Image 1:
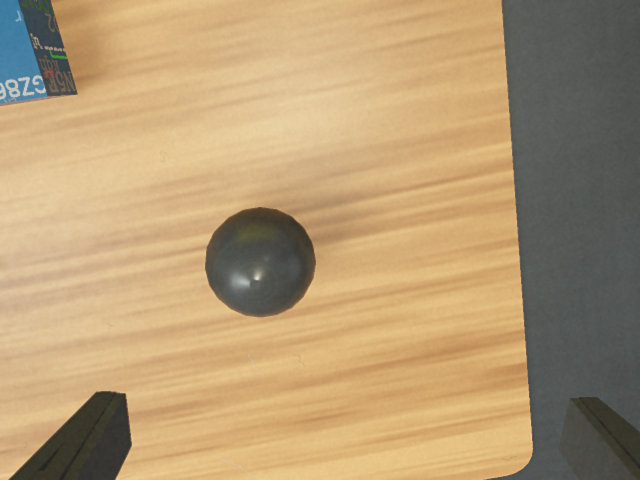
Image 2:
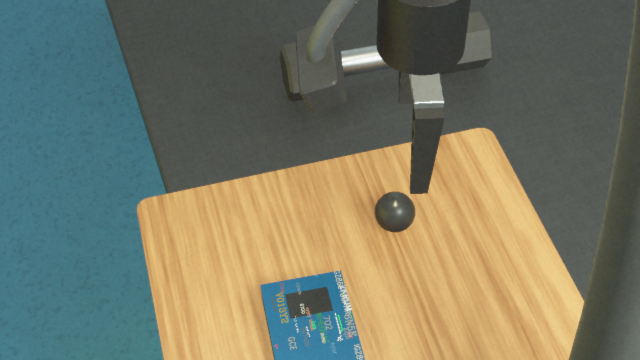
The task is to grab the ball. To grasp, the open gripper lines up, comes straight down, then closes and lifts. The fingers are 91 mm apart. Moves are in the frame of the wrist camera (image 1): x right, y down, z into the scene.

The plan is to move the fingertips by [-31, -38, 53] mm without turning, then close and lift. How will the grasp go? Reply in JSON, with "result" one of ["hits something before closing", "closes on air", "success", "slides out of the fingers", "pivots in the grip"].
{"result": "success"}
